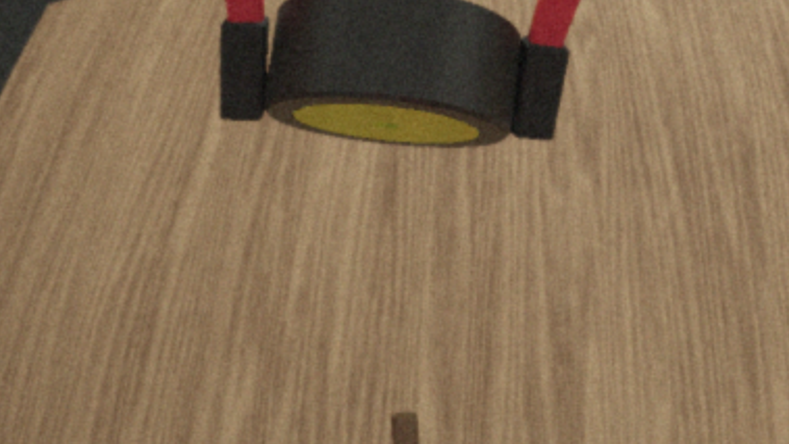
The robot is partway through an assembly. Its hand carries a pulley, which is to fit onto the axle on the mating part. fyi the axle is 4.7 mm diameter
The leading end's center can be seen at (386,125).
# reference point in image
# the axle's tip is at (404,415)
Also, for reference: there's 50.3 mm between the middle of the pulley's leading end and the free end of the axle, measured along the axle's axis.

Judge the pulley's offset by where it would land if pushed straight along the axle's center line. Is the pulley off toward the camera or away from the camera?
away from the camera
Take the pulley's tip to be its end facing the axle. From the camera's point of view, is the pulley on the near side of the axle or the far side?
The far side.
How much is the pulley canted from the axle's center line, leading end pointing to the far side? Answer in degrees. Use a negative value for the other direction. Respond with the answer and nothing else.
-2.5
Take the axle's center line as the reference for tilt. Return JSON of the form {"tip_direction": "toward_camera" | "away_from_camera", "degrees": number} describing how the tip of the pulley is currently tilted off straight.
{"tip_direction": "toward_camera", "degrees": 2.5}
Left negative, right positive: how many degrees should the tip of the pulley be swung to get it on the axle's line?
8.9°
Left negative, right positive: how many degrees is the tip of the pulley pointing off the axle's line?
-8.9°
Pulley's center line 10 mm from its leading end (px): (392,70)
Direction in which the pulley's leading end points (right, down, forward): [-0.11, 0.99, 0.10]
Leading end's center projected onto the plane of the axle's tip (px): (400,408)
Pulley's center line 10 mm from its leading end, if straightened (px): (384,70)
